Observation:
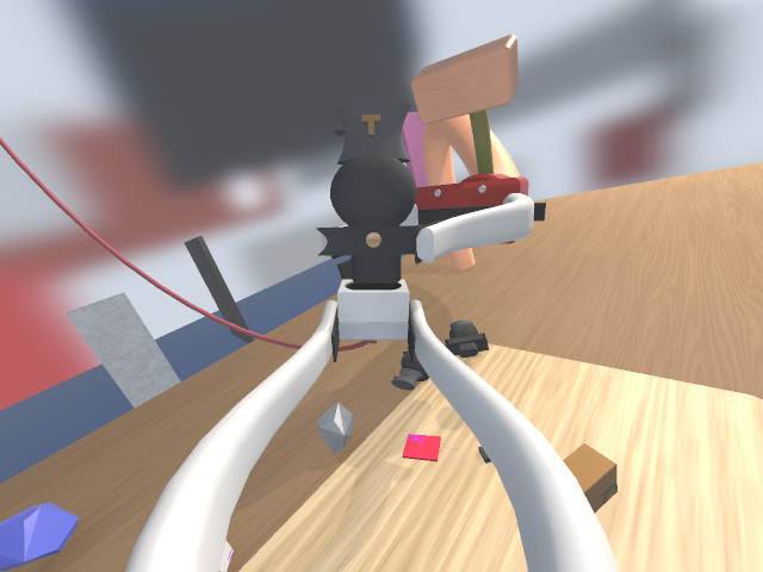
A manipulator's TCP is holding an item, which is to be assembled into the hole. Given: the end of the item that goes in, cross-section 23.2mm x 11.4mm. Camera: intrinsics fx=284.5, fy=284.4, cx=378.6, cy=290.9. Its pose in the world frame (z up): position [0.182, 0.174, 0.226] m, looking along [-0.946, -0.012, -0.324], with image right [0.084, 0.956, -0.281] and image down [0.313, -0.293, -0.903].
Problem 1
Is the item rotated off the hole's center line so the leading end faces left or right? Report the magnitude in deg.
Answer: 1° right
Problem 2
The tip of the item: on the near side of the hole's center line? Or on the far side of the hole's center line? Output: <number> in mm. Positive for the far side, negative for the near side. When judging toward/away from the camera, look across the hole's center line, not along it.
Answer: 2.1
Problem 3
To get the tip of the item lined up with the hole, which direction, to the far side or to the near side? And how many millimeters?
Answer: 2.1 mm to the near side
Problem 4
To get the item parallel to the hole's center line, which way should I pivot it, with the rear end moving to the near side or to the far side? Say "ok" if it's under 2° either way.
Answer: Near side
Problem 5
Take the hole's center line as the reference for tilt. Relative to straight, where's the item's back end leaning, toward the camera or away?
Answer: It's leaning away from the camera.
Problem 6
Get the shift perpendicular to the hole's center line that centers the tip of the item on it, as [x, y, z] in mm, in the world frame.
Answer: [2.0, -1.6, 0.4]
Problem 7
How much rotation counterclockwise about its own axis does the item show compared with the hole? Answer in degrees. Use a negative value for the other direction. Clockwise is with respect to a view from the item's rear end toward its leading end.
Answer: -6
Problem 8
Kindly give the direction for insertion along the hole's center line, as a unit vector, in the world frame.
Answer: [-0.01, -0.28, -0.96]
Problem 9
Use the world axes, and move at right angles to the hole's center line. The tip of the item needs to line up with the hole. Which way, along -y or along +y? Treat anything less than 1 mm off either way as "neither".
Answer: -y
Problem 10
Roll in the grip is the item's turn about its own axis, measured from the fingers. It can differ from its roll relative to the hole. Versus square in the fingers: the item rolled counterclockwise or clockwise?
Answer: Counterclockwise
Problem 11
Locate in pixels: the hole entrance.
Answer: [373, 285]
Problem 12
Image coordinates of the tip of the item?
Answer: [376, 280]
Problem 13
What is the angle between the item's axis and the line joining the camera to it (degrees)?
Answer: 79
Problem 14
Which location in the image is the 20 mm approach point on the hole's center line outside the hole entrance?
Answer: [373, 242]
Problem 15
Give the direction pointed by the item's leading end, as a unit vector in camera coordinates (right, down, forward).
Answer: [0.02, 0.97, 0.23]
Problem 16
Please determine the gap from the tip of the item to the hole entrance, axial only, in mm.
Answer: 1.5
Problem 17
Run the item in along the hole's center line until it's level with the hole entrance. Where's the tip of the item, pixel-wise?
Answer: [376, 283]
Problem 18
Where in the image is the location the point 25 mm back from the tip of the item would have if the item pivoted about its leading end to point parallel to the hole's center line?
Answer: [376, 226]
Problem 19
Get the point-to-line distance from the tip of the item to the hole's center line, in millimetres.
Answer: 2.6
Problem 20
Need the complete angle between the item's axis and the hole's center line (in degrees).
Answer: 6
